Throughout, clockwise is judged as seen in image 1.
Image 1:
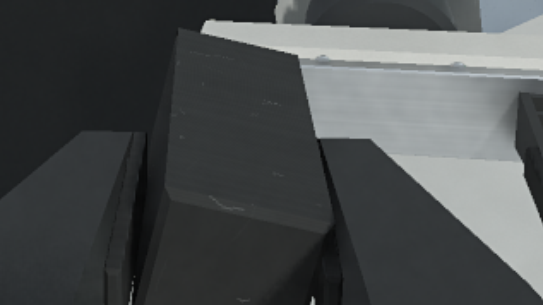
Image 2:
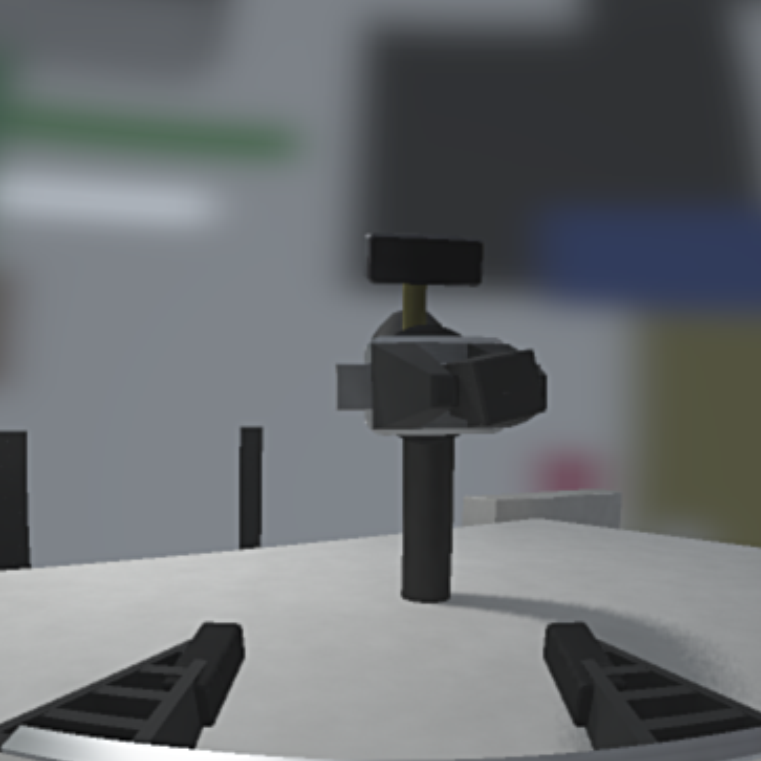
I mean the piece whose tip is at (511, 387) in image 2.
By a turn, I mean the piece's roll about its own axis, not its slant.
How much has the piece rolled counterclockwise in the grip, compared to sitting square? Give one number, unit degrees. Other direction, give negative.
-13
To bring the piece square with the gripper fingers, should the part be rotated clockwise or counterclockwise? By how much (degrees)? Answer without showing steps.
Counterclockwise, 13 degrees
